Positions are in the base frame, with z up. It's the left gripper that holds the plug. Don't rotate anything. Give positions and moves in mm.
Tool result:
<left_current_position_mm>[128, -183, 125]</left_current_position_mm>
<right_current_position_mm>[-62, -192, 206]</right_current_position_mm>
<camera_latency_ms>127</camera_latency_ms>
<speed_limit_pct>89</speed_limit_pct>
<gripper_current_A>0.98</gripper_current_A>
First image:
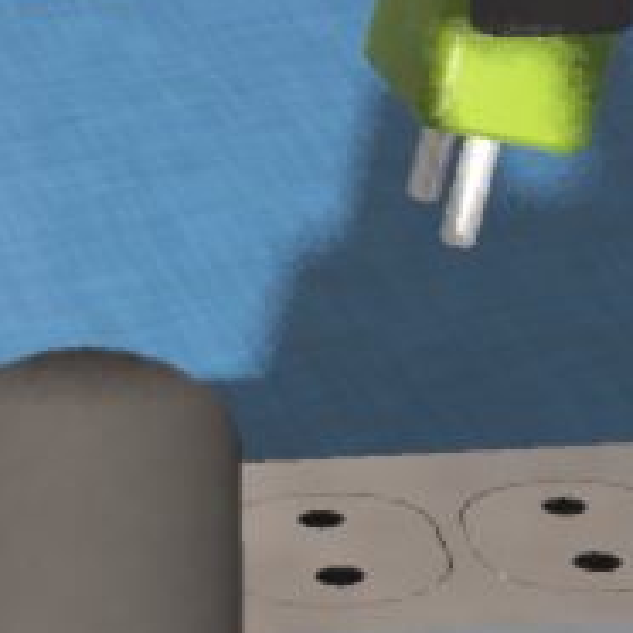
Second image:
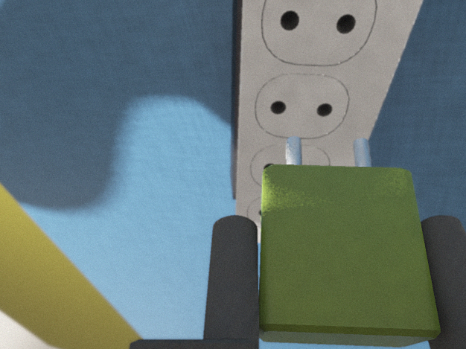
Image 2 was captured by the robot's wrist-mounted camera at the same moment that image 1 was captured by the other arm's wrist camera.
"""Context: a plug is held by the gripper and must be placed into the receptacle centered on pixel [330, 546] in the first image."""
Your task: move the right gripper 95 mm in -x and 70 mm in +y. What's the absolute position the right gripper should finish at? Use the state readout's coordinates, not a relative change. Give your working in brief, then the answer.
Now at [-62, -192, 206]
Move by [-95, 70, 0]
x: -62 - 95 = -157
y: -192 + 70 = -122
z: 206 + 0 = 206
So: [-157, -122, 206]
